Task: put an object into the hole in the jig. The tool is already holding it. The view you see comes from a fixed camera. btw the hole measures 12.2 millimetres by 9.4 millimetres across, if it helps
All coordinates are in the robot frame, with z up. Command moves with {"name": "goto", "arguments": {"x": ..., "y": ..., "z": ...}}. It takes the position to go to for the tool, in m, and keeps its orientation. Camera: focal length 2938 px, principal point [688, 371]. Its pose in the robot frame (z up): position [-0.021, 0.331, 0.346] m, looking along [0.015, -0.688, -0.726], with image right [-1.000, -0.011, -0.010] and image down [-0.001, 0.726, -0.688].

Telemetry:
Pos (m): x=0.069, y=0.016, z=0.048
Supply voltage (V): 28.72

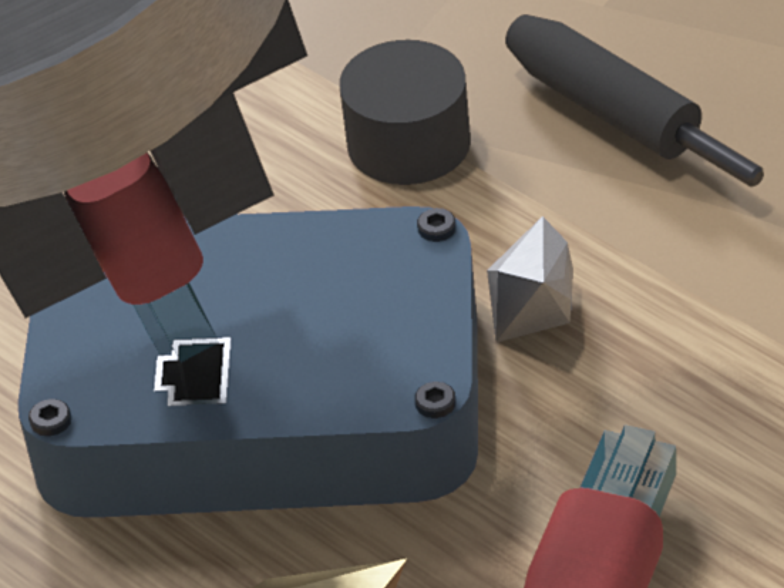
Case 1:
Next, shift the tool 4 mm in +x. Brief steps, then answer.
Now at x=0.069, y=0.016, z=0.048
Move by x=0.004, y=0.000, z=0.000
x: 0.069 + 0.004 = 0.073
y: 0.016 + 0.000 = 0.016
z: 0.048 + 0.000 = 0.048
=> {"name": "goto", "arguments": {"x": 0.073, "y": 0.016, "z": 0.048}}
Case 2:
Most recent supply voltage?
28.72 V
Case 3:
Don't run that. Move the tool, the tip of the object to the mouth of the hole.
{"name": "goto", "arguments": {"x": 0.067, "y": 0.019, "z": 0.043}}
